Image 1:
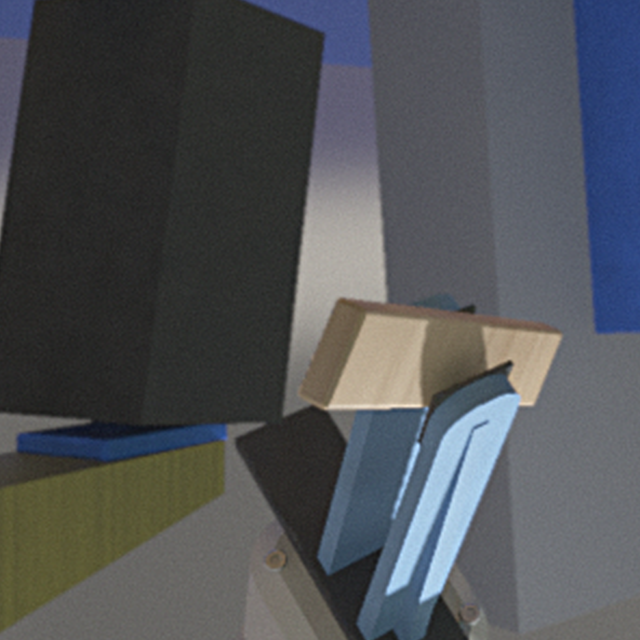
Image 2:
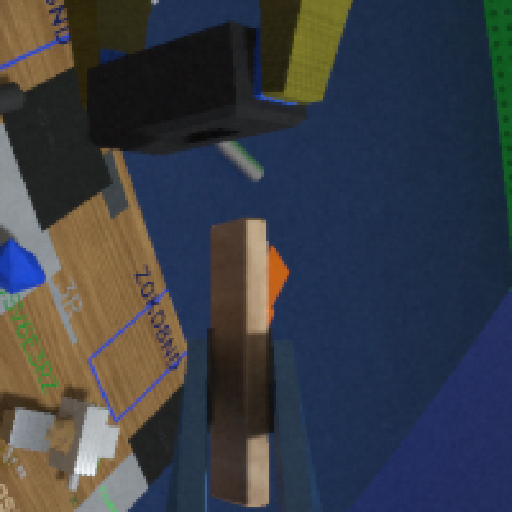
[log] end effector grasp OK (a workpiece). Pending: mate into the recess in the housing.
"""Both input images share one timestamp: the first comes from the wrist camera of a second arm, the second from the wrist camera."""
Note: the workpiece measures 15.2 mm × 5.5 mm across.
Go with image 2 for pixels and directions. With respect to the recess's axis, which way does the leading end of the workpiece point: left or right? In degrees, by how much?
Right, 5°

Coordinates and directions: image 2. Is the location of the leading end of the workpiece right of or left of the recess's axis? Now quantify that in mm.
Right, 7 mm

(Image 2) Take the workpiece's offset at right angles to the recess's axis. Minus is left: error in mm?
7 mm

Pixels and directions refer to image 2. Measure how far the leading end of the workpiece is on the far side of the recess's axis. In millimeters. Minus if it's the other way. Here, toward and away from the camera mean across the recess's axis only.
-12

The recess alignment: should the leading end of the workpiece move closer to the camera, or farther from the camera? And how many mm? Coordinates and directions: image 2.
Farther, 12 mm

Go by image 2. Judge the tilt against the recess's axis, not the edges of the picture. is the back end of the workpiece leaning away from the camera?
no

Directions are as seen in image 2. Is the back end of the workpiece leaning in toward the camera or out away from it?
toward

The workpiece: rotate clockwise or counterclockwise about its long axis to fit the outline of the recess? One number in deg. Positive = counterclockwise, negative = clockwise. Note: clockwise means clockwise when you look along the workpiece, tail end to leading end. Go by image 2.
-20

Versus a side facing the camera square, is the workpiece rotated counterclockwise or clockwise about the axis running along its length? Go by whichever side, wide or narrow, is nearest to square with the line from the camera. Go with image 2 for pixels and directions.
Clockwise

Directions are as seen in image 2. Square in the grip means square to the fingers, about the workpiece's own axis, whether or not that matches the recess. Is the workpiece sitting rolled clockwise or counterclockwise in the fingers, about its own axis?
Clockwise
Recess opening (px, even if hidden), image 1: (237, 238)
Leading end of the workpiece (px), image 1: (329, 352)
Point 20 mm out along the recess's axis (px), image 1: (356, 258)
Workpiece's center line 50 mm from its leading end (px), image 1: (511, 362)
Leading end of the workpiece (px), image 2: (238, 222)
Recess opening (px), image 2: (199, 136)
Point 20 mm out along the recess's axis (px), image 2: (205, 223)
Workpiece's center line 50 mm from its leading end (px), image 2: (238, 456)
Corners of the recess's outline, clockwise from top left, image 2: (156, 141), (217, 127), (244, 131), (183, 145)
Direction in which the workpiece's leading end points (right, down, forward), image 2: [-0.01, -0.93, 0.36]
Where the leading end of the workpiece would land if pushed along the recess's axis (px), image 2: (231, 124)
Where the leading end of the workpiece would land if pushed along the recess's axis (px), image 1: (198, 343)

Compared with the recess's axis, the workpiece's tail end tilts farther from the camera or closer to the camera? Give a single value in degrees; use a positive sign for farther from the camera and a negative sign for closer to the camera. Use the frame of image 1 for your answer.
7
